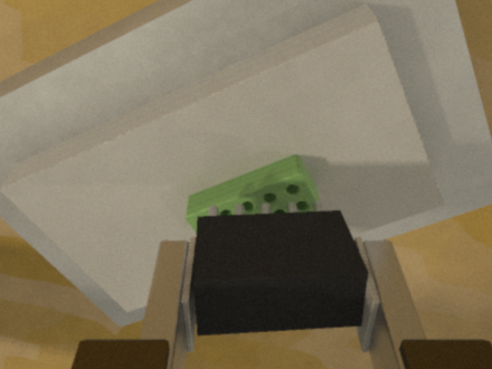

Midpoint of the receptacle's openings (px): (253, 214)
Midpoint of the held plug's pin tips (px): (265, 218)
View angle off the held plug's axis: 35.7°
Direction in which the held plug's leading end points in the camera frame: [-0.07, -0.37, 0.93]
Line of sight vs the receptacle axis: 45.0°
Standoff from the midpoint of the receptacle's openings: 8.2 mm
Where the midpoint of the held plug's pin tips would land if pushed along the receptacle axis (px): (264, 200)
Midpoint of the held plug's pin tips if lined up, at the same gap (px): (253, 233)
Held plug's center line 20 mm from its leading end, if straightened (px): (269, 271)
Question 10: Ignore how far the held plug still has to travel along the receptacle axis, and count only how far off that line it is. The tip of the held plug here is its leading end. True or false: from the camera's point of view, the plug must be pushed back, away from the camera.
True
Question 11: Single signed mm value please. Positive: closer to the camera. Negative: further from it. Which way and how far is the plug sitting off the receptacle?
6.5
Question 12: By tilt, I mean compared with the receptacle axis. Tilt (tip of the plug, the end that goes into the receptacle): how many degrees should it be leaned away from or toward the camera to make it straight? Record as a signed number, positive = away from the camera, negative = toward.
-10.0°
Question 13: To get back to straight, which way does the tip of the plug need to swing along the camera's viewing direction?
Toward the camera
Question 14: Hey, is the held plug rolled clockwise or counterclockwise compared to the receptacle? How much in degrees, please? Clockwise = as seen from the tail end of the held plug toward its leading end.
26.6° clockwise
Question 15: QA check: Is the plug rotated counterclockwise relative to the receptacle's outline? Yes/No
No
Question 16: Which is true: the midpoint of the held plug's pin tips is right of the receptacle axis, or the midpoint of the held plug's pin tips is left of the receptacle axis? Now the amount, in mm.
4.0 mm right
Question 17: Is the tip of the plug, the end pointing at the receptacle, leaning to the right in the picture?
No
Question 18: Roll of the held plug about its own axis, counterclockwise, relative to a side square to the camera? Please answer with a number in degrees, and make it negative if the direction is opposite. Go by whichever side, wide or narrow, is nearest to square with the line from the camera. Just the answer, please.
-9.4
